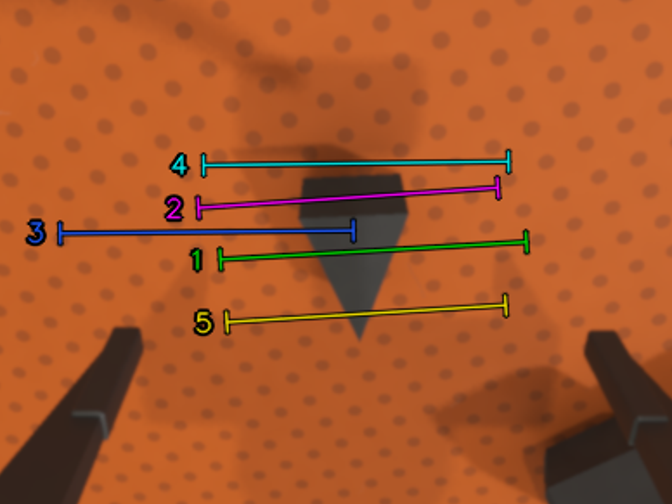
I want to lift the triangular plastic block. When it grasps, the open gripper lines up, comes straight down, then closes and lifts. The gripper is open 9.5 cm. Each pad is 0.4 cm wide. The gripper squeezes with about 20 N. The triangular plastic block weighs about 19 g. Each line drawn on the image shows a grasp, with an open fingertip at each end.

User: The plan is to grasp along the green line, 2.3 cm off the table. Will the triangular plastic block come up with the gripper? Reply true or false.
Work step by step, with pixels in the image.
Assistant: Open fingertips: [220, 259] and [526, 242]
Way in: clear.
The fingers overlap it by 0.5 cm from their tips.
Width at the pads: 2.3 cm
Once gripped, the pads press on it about 20° from head-on.
Weight: about 19 g
Center of mass: [354, 237], 0.1 cm horizontally from the middle of where it's gripped
The pads can hold that.
Answer: true
